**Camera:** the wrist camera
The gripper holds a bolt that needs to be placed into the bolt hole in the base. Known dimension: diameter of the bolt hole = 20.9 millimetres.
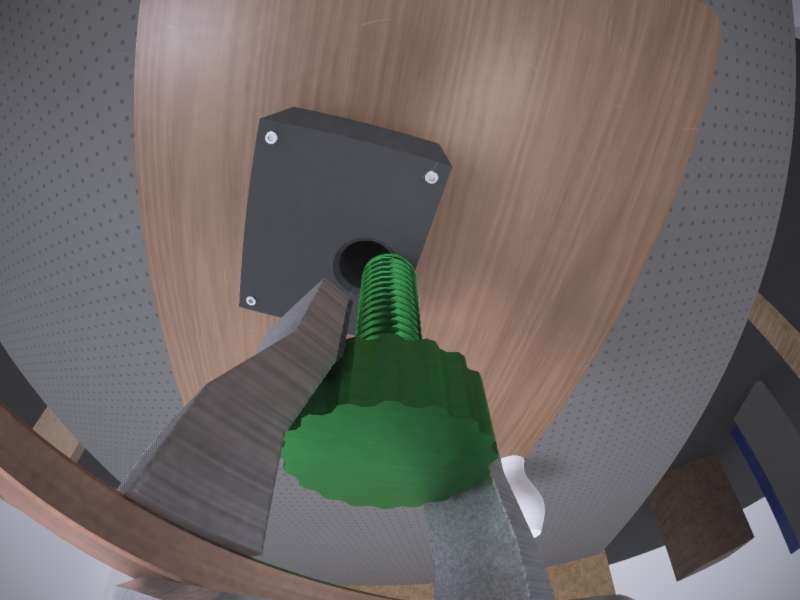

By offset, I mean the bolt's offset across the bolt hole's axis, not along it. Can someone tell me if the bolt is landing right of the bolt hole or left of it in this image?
It's landing right of it.

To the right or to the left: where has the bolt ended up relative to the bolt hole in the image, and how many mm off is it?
To the right, 8.7 mm

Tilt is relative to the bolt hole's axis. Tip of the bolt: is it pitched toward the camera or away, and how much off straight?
Toward, 1.8°

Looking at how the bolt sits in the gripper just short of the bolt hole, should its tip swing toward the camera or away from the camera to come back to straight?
Its tip should swing 1.8° away from the camera.

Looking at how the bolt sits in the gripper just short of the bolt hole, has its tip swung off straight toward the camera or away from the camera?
Its tip has swung 1.8° toward the camera.

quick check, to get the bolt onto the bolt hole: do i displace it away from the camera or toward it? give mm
toward the camera, 1.7 mm
